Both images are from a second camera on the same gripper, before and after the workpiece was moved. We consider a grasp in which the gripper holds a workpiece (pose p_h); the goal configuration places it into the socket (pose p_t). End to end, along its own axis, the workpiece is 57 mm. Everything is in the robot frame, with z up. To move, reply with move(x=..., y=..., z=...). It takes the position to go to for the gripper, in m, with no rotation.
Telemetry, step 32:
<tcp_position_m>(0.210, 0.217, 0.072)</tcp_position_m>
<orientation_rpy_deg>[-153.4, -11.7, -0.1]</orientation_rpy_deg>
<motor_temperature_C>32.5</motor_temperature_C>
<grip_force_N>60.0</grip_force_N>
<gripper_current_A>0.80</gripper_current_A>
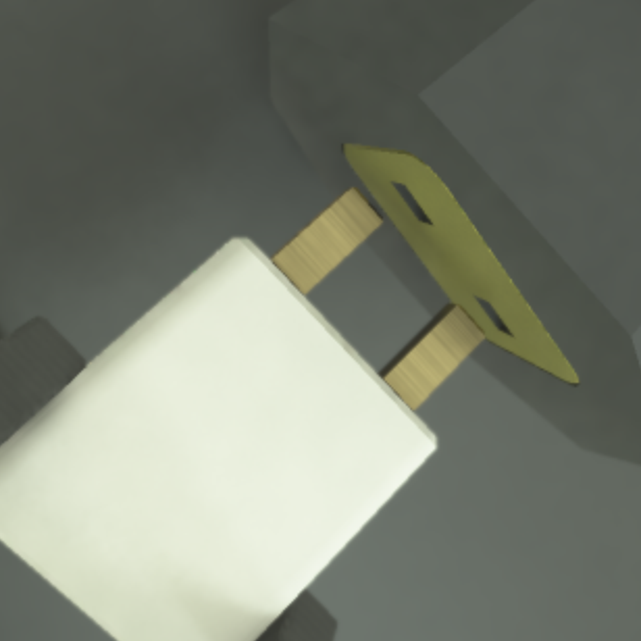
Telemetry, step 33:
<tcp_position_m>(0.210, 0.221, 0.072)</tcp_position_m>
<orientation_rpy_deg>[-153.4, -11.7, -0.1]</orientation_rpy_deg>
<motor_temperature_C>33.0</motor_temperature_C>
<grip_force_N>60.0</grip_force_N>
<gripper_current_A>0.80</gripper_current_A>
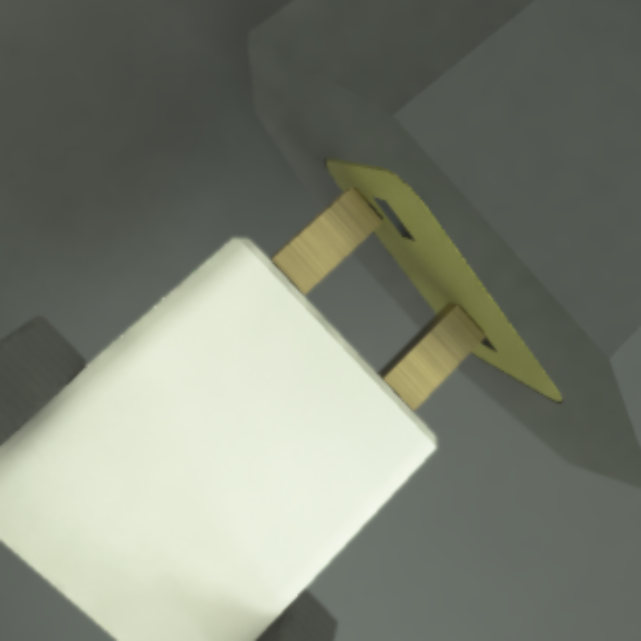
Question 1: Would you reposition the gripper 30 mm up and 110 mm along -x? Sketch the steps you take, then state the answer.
Now at (0.210, 0.221, 0.072)
Move by (-0.110, 0.000, 0.030)
x: 0.210 - 0.110 = 0.100
y: 0.221 + 0.000 = 0.221
z: 0.072 + 0.030 = 0.102
So: move(x=0.100, y=0.221, z=0.102)
